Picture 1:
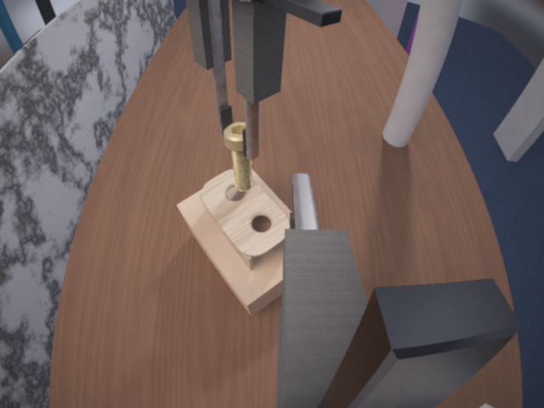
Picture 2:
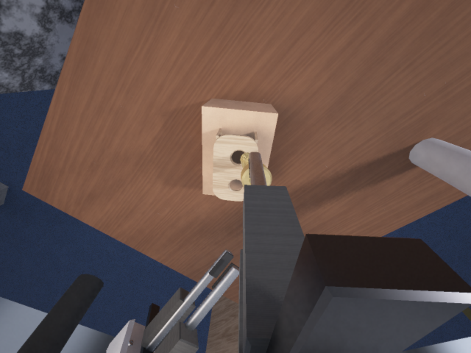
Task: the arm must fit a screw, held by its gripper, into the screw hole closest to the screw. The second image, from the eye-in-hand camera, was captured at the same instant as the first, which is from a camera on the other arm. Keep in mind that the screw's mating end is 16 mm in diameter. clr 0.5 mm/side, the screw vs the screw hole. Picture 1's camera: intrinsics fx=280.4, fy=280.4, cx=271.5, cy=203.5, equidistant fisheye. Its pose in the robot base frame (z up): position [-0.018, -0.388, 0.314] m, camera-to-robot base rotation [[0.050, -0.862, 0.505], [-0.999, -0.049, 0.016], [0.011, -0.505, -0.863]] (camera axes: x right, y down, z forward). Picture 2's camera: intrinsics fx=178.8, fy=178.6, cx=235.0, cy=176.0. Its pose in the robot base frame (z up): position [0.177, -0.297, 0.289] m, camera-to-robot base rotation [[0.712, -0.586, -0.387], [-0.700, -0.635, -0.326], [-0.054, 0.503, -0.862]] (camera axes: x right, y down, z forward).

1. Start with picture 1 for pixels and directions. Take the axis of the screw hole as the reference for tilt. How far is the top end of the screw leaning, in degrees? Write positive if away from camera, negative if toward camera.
+10°

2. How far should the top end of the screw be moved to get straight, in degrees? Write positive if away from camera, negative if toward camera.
-10°

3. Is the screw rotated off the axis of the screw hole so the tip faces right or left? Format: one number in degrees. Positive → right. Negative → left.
-2

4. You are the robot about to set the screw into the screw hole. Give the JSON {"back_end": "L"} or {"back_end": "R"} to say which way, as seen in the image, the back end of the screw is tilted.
{"back_end": "R"}

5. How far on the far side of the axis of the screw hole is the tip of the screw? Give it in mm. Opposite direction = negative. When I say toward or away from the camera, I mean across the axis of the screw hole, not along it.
+4.6

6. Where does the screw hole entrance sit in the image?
(235, 191)

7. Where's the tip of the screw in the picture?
(243, 185)

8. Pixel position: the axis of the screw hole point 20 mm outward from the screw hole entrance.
(233, 178)

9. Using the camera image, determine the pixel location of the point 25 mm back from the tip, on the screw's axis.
(242, 164)

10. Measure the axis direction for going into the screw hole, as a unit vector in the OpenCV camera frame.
[-0.01, 0.50, 0.86]

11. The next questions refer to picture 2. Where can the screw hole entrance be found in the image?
(239, 158)

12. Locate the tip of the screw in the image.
(247, 159)

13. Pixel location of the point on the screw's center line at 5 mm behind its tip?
(247, 160)

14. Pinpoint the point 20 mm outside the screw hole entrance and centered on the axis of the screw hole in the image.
(238, 166)

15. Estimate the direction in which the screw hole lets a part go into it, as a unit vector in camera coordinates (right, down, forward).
[0.05, -0.50, 0.86]

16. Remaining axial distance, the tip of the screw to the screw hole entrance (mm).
1.5 mm

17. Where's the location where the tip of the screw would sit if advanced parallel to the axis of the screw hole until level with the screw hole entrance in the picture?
(247, 158)

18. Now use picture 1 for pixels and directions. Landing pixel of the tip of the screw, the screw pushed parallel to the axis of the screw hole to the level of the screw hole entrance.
(243, 186)

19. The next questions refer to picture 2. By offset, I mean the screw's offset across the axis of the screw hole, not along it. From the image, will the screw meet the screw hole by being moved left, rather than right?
Yes

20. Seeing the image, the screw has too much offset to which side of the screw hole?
The right
